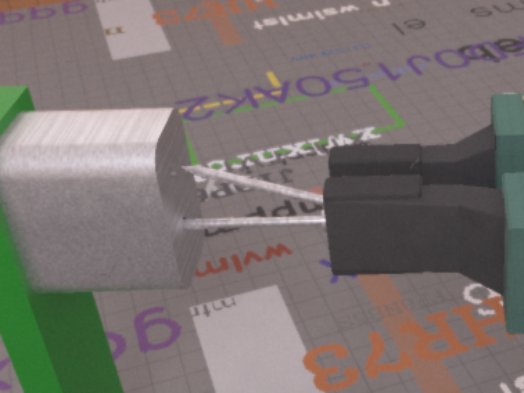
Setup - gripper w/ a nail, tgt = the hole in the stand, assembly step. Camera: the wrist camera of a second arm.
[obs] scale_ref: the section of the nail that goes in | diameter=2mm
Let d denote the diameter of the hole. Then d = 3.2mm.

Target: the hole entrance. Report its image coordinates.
[173, 172]
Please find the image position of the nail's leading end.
[181, 167]
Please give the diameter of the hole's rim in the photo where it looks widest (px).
16 px
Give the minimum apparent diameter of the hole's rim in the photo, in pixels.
5 px
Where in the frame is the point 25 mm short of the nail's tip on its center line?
[307, 197]
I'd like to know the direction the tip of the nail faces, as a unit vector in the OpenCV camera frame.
[-0.97, -0.23, 0.07]
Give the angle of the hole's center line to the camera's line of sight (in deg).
73.8 degrees
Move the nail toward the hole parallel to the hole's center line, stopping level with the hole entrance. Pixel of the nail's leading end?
[171, 167]
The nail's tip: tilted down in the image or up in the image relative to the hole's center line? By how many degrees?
up, 14.4 degrees
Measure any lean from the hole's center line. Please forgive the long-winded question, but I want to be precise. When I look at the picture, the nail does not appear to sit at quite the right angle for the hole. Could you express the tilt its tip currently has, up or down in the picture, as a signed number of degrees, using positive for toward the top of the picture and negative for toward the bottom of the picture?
+14.4°
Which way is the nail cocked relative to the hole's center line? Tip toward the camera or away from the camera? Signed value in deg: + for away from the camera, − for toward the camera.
5.1
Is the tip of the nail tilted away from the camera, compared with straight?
Yes
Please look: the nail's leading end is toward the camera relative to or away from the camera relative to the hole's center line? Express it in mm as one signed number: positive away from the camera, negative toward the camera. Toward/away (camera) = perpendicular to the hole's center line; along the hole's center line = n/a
-0.6
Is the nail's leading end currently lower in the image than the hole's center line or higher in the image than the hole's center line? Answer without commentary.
higher
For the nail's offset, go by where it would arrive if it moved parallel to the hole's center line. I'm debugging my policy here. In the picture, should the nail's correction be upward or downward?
Downward
